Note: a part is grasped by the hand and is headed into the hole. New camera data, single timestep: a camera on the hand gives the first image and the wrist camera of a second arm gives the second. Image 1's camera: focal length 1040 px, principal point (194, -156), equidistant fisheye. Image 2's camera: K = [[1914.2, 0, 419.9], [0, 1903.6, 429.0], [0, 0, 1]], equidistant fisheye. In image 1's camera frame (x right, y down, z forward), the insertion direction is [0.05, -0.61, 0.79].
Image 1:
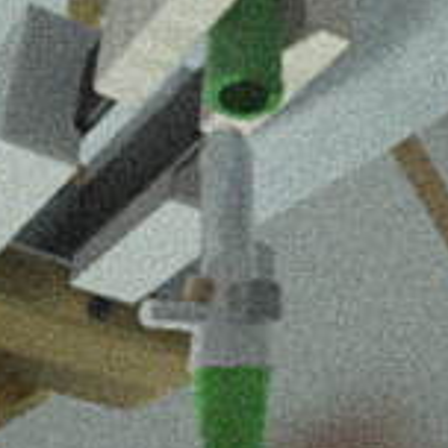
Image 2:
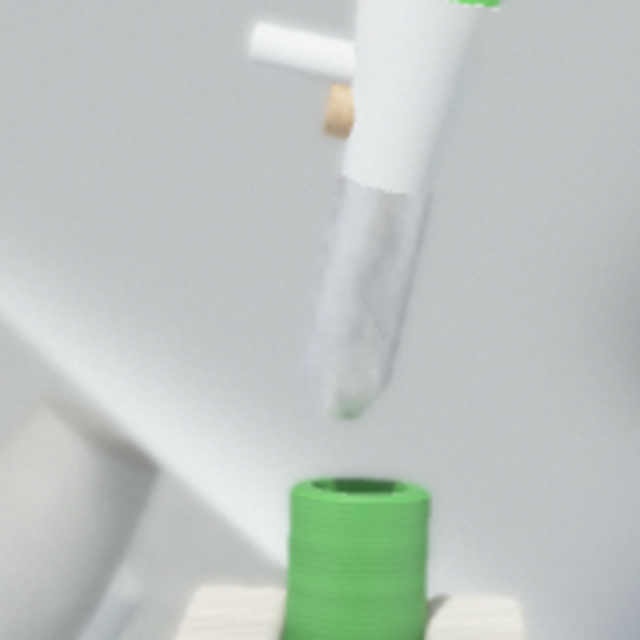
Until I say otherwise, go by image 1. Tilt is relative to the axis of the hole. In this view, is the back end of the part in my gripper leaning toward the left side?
No
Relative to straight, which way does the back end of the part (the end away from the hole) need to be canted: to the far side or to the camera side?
Camera side
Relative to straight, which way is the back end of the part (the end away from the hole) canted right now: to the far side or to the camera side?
Far side
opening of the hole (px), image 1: (244, 97)
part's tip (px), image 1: (225, 132)
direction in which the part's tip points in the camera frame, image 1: [-0.01, -0.80, 0.60]
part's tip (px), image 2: (336, 410)
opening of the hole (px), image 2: (360, 486)
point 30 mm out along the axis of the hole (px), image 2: (377, 61)
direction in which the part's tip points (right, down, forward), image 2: [-0.22, 0.92, 0.33]
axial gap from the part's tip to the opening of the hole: 5.5 mm
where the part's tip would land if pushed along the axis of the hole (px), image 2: (333, 487)
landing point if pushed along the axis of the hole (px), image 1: (226, 98)
